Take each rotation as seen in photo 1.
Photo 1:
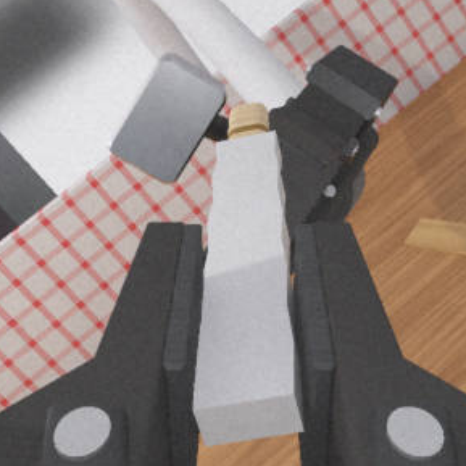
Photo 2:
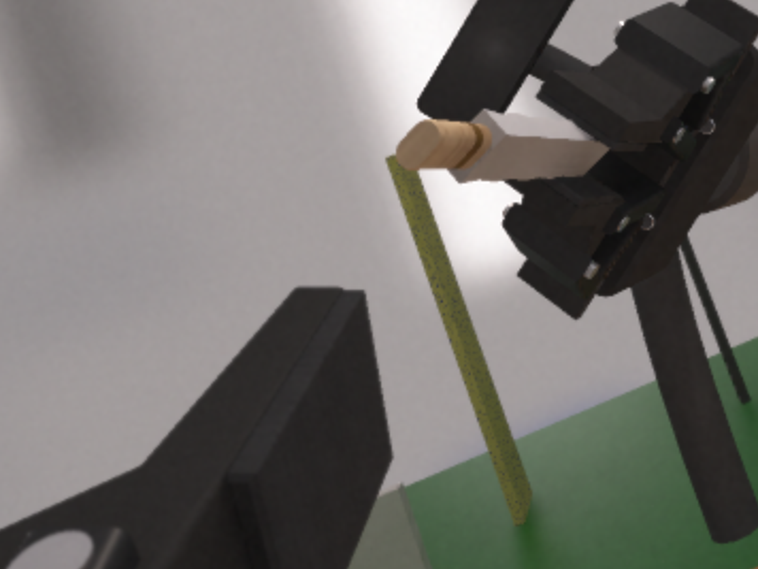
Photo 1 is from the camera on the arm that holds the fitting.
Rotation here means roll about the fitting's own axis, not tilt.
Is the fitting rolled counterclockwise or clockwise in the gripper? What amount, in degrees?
Counterclockwise, 13°
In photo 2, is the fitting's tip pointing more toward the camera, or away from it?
Toward
